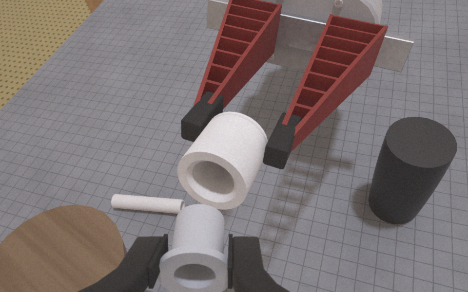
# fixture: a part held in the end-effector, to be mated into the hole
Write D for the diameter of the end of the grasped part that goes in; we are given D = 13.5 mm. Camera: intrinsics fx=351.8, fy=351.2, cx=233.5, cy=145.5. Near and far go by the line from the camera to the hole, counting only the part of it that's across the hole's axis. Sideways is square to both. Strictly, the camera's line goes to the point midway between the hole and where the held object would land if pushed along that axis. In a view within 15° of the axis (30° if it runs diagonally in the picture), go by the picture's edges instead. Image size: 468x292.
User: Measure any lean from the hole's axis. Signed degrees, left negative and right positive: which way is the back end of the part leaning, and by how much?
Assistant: +18°
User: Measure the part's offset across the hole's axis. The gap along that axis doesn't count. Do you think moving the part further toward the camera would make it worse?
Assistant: Yes
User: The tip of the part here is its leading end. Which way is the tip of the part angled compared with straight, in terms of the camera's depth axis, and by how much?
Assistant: Away from the camera, 10°
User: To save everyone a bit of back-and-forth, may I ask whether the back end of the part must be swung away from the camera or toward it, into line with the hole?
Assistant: Away
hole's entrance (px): [210, 182]
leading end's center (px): [200, 221]
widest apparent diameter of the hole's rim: 46 px
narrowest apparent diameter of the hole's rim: 30 px
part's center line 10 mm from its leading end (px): [197, 250]
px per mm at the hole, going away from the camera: 2.0
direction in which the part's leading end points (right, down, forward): [0.00, -0.59, 0.81]
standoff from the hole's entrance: 18 mm
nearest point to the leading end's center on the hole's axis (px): [185, 223]
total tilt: 21°
